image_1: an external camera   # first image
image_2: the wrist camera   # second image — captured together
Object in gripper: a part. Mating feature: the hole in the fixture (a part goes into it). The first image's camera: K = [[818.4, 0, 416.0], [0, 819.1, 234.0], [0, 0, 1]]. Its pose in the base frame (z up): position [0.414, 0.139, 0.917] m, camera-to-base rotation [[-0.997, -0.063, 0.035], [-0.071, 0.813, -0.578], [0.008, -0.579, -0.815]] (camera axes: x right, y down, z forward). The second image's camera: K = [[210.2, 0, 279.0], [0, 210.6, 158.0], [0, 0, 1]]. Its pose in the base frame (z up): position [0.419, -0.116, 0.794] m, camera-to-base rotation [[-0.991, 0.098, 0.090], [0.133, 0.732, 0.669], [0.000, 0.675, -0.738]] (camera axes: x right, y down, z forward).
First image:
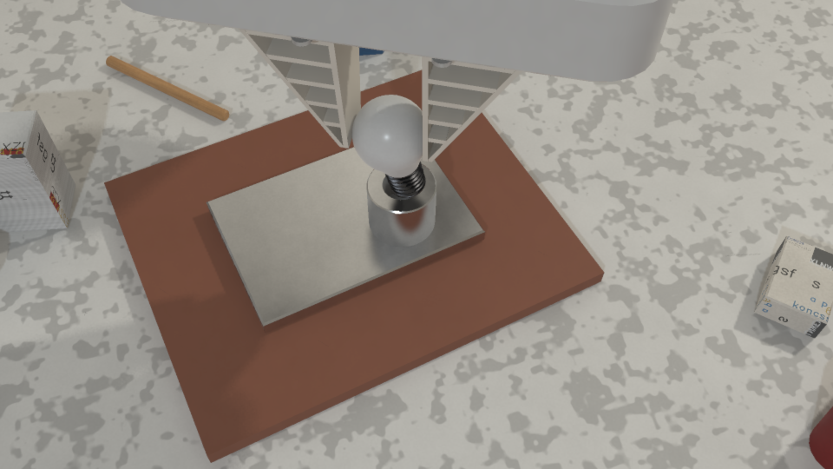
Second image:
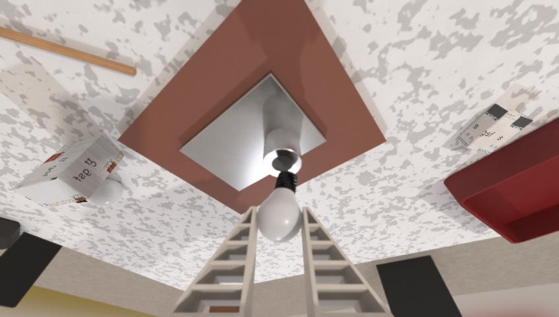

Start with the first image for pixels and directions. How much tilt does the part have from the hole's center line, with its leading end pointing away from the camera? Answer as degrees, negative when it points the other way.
+3.5
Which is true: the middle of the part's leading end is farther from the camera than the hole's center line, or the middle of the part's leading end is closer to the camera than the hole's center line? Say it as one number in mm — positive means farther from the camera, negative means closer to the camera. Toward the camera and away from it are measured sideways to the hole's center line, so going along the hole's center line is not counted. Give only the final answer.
-5
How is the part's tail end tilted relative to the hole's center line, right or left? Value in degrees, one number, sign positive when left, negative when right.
+11.7
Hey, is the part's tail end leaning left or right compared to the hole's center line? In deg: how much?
Left, 11.7°
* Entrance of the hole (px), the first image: (401, 184)
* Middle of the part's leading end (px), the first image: (408, 183)
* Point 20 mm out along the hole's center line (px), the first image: (401, 144)
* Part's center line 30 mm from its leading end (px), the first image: (387, 125)
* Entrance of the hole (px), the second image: (282, 164)
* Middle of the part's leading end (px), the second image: (287, 176)
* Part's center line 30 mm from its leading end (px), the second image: (277, 225)
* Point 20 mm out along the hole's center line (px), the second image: (282, 191)
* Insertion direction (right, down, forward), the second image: [0.00, -0.67, 0.74]
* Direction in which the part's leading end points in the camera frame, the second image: [0.19, -0.74, 0.65]
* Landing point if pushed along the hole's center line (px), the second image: (287, 169)
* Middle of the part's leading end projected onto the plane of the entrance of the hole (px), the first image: (408, 195)
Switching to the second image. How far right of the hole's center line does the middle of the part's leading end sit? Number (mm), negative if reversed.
+3
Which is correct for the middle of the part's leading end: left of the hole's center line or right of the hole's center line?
Right
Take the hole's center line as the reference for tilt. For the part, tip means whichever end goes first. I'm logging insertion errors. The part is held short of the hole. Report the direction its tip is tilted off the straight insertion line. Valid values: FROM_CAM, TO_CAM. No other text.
TO_CAM
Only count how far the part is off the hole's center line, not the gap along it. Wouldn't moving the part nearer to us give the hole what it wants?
Yes
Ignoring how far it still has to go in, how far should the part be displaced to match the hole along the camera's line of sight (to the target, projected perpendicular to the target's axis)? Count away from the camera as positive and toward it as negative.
-4 mm
